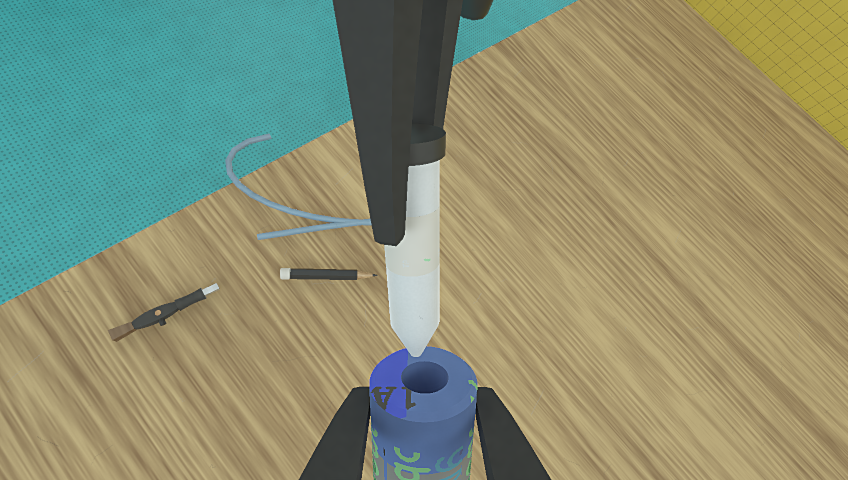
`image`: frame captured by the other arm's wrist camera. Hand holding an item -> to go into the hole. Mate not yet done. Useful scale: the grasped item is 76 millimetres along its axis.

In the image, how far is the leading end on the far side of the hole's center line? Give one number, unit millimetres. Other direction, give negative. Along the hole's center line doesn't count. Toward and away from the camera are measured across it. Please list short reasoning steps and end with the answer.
Leading end at [416, 352], hole at [424, 376]
Gap along the axis ≈ 9.5 mm
Pushed straight in, it lands at [415, 374]
Its miss has a component of 1.6 px further from the camera
Scale that way ≈ 1.91 px/mm
Offset = 1.6 / 1.91 = 0.8 mm
Answer: 0.8

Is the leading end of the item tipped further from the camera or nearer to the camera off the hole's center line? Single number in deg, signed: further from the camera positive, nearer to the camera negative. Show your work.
Leading end at [416, 352]
50 mm back along its center line: [411, 224]
If it were straight, that would be at [417, 215]
The difference has a component of 7.5 px nearer to the camera
At about 1.12 px/mm, that's 7.5 / 1.12 = 6.7 mm
Its back end leans asin(6.7 / 50) = 8° that way, so its leading end points further from the camera
Answer: 8

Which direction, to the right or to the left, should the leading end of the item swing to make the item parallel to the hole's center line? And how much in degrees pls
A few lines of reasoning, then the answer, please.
Leading end at [416, 352]
50 mm back along its center line: [411, 224]
If it were straight, that would be at [417, 215]
The difference has a component of 5.7 px to the left
At about 3.41 px/mm, that's 5.7 / 3.41 = 1.7 mm
Its back end leans asin(1.7 / 50) = 2° that way, so its leading end points to the right
Answer: left, 2 degrees
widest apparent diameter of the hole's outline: 47 px
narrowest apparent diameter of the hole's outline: 32 px
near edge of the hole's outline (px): [424, 393]
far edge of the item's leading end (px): [416, 348]
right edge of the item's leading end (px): [421, 352]
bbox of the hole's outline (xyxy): [401, 361, 448, 393]
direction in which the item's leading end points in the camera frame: [0.02, 0.87, 0.50]
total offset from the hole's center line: 3.3 mm
